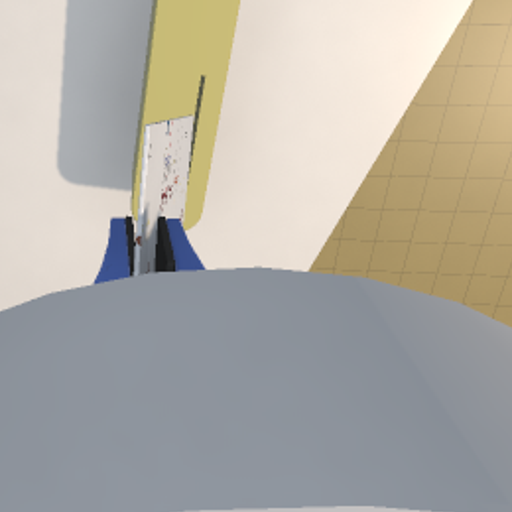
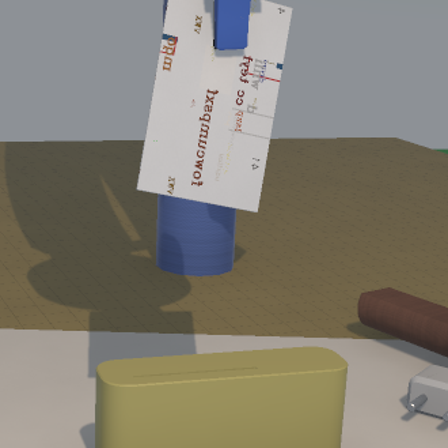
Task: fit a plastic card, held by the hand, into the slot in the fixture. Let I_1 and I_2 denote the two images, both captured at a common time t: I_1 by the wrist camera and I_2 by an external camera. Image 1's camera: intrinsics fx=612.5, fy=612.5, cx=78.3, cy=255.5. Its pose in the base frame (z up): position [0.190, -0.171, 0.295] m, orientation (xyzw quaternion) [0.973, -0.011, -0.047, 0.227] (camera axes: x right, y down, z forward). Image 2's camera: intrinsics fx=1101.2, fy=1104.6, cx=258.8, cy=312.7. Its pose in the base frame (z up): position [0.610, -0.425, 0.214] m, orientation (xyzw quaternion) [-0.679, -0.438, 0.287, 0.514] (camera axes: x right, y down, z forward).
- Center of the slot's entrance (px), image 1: [192, 143]
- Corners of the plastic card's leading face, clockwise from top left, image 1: [190, 119], [193, 120], [177, 284], [174, 284]
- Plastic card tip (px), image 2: [198, 201]
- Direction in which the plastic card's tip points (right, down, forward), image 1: [0.26, -0.23, 0.94]
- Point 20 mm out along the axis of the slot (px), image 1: [196, 158]
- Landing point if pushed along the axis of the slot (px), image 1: [172, 141]
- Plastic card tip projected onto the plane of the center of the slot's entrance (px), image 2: [191, 365]
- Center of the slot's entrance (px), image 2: [196, 372]
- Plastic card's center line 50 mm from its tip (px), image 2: [218, 80]

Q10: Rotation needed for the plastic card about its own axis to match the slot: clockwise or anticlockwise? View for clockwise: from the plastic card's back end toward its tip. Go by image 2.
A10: Clockwise

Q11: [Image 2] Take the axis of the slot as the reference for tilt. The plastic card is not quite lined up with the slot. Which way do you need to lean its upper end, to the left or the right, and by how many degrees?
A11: To the left, 7°

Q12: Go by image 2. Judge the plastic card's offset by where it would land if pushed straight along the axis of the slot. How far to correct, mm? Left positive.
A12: -2 mm

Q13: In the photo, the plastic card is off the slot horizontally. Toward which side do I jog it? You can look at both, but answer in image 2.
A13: The right side
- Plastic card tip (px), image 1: [183, 205]
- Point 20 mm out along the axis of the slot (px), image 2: [198, 327]

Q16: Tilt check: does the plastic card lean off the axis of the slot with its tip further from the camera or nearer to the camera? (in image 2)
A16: Nearer

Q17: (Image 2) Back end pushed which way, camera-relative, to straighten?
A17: Toward the camera.

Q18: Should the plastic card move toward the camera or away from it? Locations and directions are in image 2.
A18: toward

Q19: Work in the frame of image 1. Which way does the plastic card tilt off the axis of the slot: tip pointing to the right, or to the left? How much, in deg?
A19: Right, 6 degrees
